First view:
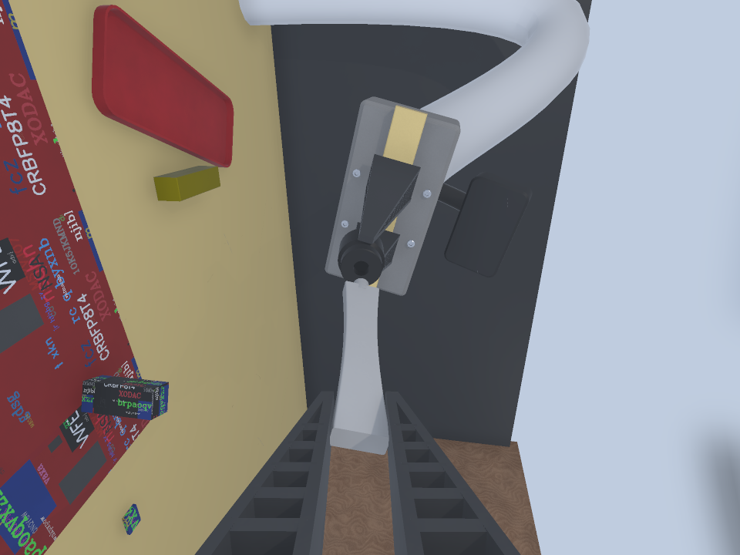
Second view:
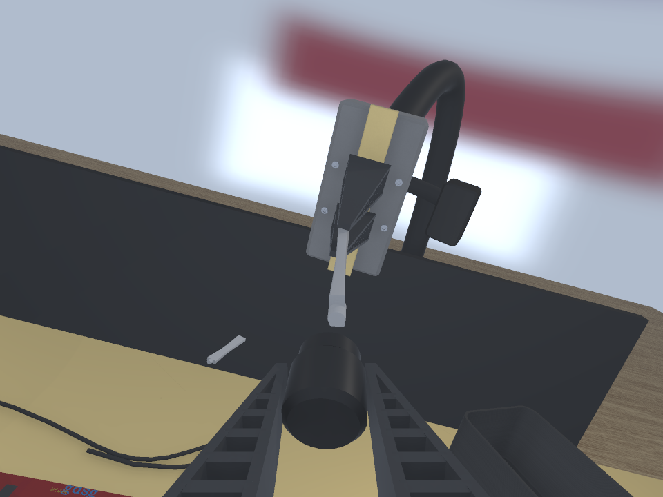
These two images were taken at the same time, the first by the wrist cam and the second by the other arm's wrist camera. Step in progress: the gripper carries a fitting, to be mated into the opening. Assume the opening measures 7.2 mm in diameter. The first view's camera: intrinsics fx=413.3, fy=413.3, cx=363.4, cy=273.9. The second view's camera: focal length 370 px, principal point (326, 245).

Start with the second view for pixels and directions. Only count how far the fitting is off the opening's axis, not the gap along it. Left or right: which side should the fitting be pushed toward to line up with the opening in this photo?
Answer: left
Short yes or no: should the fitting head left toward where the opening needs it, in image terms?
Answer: Yes
